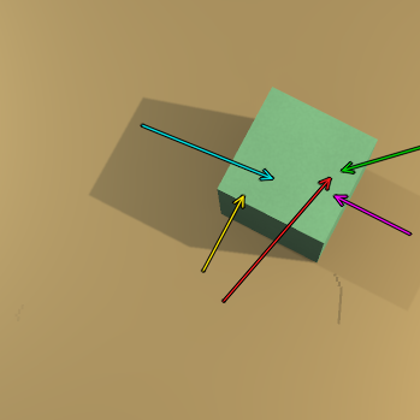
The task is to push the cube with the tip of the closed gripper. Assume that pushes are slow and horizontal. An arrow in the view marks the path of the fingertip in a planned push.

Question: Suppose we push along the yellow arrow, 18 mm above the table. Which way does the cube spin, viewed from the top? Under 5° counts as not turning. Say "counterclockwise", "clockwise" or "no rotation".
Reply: clockwise
